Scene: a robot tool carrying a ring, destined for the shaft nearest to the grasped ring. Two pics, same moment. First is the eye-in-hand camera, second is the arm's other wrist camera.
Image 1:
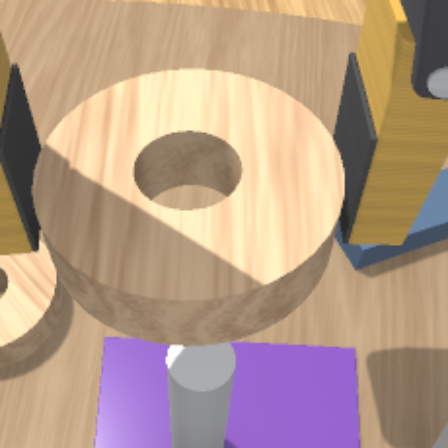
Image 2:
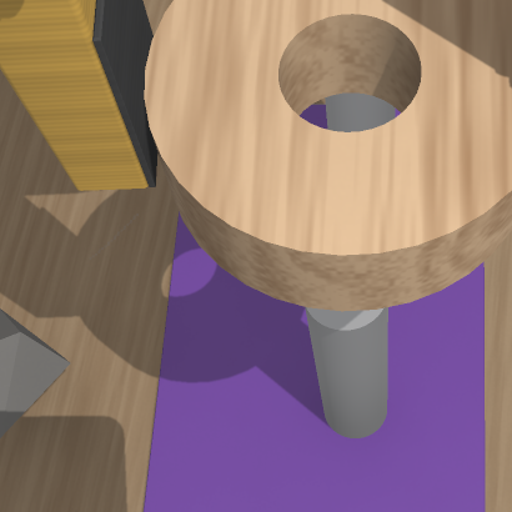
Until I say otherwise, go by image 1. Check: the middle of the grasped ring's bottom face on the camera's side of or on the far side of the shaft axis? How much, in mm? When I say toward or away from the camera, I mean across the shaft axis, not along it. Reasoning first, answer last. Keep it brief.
Image 1: lower end at (190, 222), shaft at (201, 359)
Image 2: lower end at (350, 145), shaft at (345, 291)
Let g be the gap along the axis, d the offset away from image 1's camera, and s the offset to the right in image 1
s ≈ -2.6 mm
In image 1 it looks 23.2 mm out along the axis: 0.44 g + 0.9 d + 0.02 s = 23.2
In image 2 it looks 18.6 mm out along the axis: 0.48 g - 0.87 d + 0.09 s = 18.6
Solving: g = 45.6 mm, d = 3.5 mm
Answer: 3.5 mm to the far side
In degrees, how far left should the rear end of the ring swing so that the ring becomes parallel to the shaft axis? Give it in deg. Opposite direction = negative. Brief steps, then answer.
Lower end at (190, 222)
10 mm back along its center line: (188, 183)
If it were straight, that would be at (190, 184)
The difference has a component of 2.1 px left
At about 6.42 px/mm, that's 2.1 / 6.42 = 0.3 mm
Its rear end leans asin(0.3 / 10) = 2° that way, so its lower end points right
Answer: -2
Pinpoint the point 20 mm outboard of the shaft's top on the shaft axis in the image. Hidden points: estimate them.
(203, 315)
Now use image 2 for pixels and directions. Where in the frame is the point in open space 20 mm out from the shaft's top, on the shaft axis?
(340, 231)
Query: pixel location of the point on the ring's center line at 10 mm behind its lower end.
(349, 93)
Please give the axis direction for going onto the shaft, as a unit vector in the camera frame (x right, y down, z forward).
[0.08, 0.31, 0.95]
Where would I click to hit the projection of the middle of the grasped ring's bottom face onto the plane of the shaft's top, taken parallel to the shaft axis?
(359, 308)
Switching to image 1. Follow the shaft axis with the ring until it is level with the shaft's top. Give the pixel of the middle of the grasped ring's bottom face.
(189, 345)
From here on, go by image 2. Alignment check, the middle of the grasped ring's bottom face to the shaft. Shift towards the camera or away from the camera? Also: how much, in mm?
3.7 mm away
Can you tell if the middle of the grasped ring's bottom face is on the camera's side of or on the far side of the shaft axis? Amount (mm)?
3.7 mm to the camera's side
